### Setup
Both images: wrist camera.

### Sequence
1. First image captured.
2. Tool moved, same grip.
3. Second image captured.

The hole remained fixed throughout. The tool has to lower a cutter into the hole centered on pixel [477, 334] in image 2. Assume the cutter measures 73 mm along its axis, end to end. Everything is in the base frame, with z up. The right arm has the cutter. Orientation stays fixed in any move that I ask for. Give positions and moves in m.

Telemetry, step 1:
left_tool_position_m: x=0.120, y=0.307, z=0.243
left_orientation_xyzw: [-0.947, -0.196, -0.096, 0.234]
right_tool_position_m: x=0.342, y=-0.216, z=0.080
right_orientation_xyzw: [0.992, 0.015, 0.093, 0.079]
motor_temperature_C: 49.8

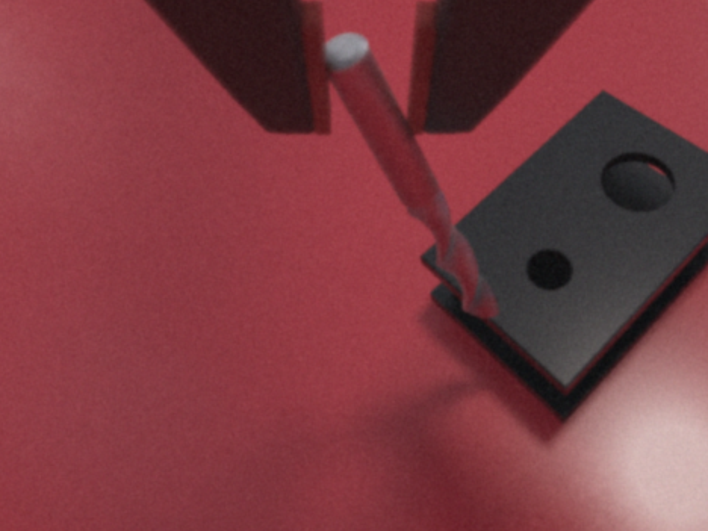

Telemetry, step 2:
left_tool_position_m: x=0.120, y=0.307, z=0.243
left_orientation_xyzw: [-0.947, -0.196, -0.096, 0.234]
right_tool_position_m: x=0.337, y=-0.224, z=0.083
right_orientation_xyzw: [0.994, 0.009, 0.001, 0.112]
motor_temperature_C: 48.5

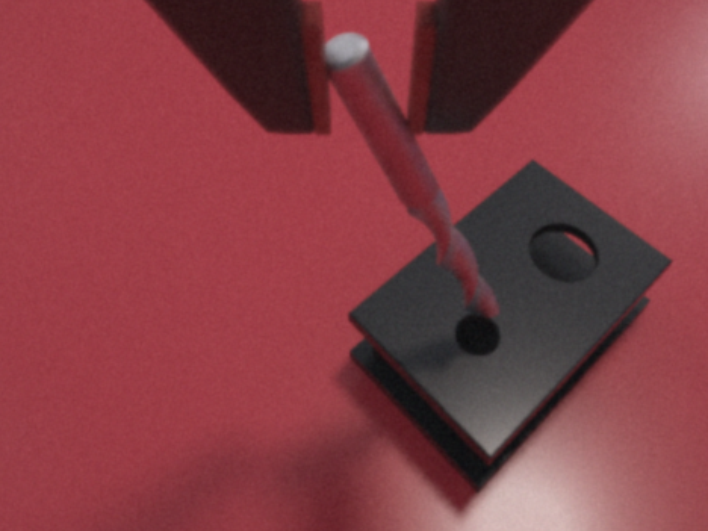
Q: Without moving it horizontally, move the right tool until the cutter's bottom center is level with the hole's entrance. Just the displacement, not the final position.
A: x=0.000, y=0.000, z=-0.010

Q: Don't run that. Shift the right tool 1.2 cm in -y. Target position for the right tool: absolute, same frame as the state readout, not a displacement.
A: x=0.337, y=-0.236, z=0.083
